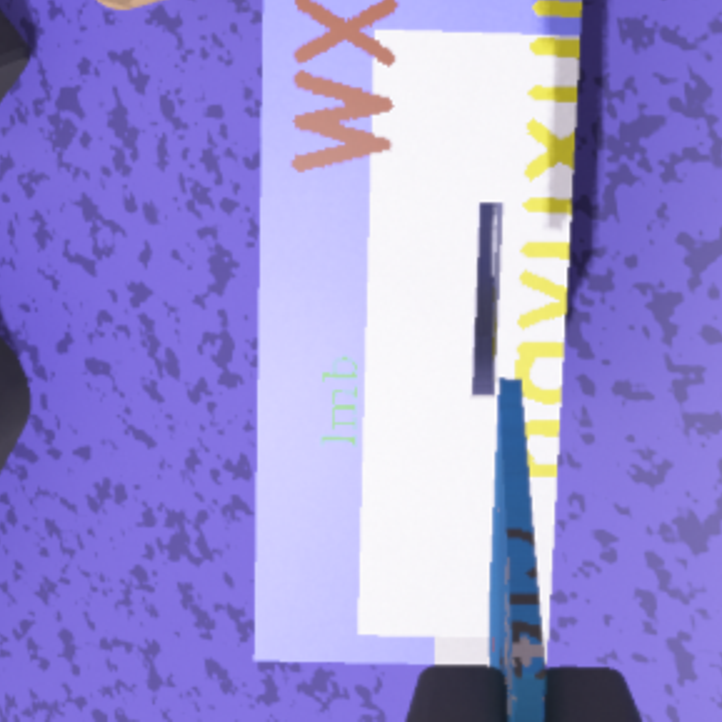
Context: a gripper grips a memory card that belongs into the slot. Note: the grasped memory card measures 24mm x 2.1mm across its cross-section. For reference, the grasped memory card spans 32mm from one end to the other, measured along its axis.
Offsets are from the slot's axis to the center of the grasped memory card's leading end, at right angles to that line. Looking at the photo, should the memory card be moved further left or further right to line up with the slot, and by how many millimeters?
Further left, 0.7 mm

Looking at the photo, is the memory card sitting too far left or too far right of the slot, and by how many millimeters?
Too far right, 0.7 mm

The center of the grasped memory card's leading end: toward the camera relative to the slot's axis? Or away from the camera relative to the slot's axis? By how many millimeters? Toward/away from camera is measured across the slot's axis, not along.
Away, 0.9 mm

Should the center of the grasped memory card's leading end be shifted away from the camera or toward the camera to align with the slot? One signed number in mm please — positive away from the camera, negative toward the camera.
-0.9

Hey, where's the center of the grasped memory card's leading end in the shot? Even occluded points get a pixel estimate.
(504, 497)

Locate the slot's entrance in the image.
(487, 301)

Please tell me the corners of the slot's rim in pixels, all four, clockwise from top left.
(480, 202), (503, 203), (494, 396), (472, 396)

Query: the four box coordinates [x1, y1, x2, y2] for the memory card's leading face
[487, 376, 521, 614]

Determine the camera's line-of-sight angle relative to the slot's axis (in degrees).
30°

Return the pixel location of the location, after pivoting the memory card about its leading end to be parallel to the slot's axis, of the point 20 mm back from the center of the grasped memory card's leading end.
(515, 684)

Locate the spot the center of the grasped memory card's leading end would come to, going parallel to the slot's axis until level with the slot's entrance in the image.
(493, 307)
